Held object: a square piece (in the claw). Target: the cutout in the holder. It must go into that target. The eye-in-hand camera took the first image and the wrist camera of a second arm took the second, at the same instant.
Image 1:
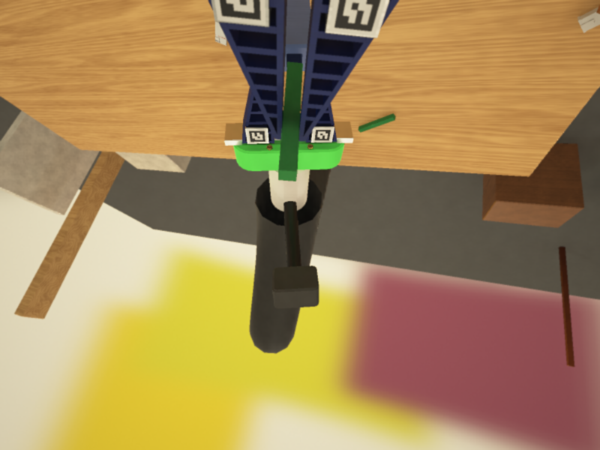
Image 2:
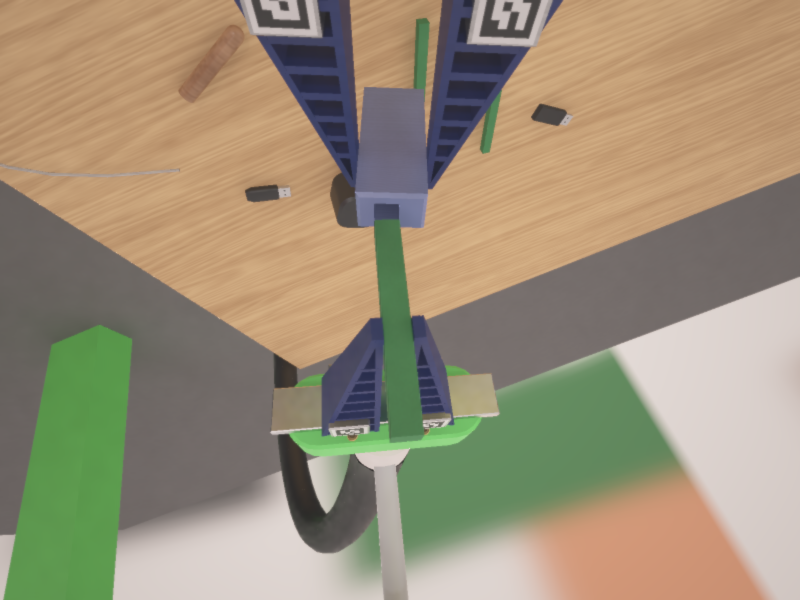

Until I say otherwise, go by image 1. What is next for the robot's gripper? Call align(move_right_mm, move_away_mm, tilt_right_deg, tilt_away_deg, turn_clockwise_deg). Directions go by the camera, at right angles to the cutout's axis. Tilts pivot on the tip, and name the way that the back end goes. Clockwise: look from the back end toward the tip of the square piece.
align(0.1, 0.1, 5, 2, -2)
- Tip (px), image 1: [294, 69]
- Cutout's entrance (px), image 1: [294, 60]
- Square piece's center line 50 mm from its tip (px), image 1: [290, 138]
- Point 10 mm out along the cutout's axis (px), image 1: [295, 73]
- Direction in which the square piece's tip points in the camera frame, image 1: [0.04, -0.91, 0.42]
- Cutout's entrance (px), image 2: [386, 212]
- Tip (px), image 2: [386, 227]
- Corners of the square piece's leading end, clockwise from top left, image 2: [374, 219], [399, 219], [398, 234], [373, 235]
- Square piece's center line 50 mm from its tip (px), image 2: [399, 360]
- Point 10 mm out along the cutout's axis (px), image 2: [386, 234]
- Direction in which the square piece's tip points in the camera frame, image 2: [-0.10, -0.87, 0.48]
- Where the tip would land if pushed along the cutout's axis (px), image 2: [387, 212]
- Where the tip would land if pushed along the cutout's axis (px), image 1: [294, 60]
